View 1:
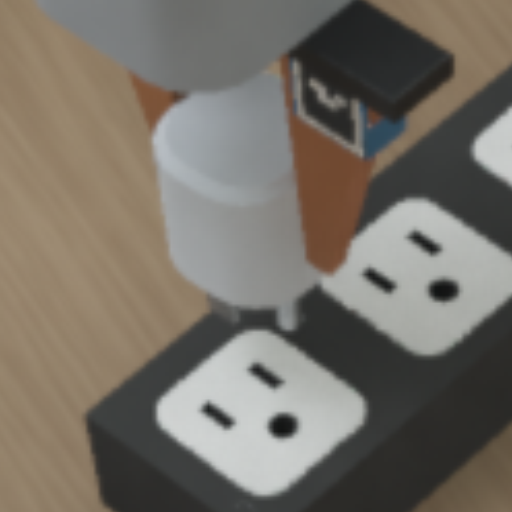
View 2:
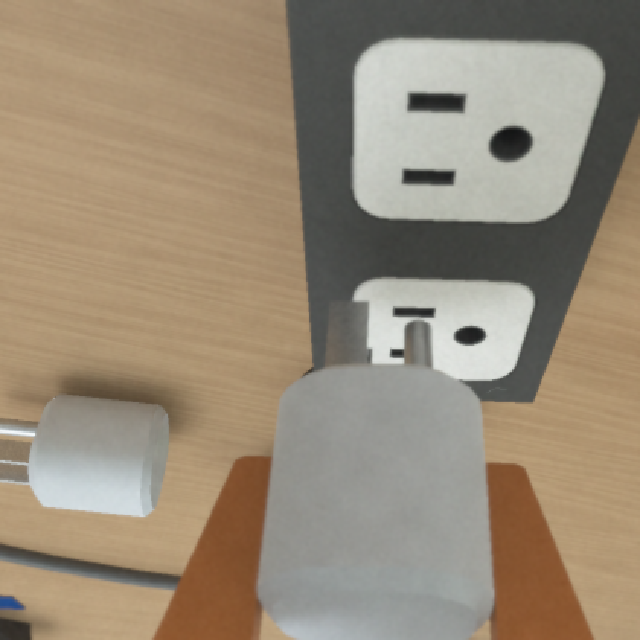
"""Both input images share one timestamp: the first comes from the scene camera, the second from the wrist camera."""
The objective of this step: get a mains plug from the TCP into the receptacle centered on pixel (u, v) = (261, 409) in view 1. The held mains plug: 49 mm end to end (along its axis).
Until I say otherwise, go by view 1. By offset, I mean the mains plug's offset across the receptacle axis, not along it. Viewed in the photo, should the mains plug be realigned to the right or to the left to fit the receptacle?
Left

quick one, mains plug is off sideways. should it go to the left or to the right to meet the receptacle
to the left

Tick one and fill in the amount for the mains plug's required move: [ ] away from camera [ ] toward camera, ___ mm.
Toward camera, 17.0 mm

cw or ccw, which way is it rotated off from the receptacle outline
ccw

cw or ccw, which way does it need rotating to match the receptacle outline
cw
